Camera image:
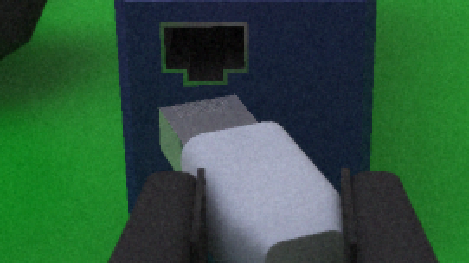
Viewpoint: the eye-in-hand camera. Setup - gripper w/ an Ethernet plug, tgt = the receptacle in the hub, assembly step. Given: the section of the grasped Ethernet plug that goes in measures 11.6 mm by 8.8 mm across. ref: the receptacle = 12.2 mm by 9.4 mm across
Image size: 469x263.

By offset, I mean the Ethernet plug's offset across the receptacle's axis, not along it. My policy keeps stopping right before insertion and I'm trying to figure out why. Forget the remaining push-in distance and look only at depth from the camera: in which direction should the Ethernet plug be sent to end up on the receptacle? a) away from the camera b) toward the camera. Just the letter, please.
b

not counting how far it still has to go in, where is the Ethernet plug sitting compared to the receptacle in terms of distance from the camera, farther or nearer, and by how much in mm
farther, 4.7 mm

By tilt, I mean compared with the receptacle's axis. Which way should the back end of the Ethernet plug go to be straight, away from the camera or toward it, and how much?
Away from the camera, 3 degrees.

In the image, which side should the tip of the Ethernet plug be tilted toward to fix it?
Right

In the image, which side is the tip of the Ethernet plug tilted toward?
Left
